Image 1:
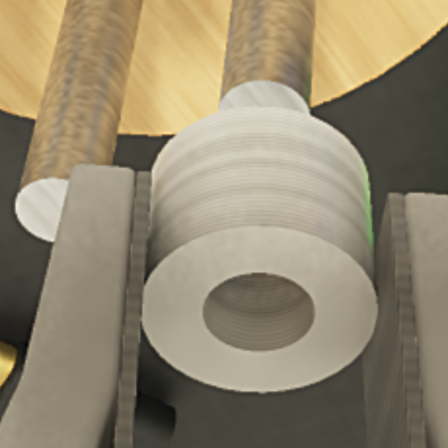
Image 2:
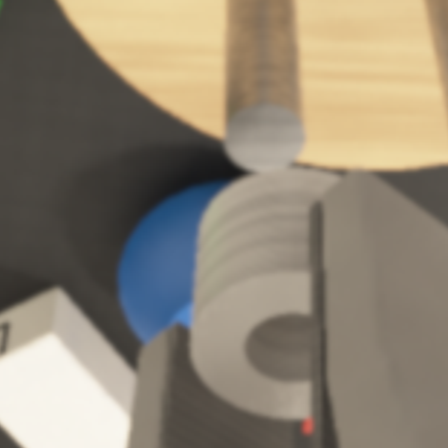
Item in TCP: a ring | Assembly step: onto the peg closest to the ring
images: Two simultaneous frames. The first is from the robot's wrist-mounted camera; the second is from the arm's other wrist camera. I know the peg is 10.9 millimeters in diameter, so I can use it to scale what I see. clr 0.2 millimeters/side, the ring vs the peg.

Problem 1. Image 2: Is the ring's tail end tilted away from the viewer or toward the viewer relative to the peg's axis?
Away
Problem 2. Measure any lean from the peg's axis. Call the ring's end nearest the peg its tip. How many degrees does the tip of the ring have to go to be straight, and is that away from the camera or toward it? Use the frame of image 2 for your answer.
3°, away from the camera
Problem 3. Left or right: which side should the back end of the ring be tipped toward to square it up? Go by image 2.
Right
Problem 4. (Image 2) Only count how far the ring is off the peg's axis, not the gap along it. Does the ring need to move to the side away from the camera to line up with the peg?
No
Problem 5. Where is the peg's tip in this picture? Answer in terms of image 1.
[263, 117]
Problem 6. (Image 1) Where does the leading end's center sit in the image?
[259, 190]
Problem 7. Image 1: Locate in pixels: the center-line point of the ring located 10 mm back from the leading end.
[259, 254]
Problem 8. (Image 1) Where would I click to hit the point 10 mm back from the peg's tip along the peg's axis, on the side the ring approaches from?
[258, 172]
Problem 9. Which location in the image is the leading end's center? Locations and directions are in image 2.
[294, 241]
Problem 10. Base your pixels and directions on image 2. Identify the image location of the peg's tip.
[264, 138]
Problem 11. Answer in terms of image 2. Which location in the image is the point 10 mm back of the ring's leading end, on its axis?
[294, 297]
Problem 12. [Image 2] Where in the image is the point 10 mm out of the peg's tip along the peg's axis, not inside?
[266, 183]
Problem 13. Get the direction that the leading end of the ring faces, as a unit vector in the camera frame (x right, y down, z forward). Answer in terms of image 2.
[0.01, -0.67, 0.75]
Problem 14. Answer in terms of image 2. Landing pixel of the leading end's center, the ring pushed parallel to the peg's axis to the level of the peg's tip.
[290, 156]
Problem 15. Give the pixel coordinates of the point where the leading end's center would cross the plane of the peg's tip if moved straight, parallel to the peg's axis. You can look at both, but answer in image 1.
[268, 87]
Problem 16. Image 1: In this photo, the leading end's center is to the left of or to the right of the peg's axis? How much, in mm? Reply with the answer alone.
0 mm
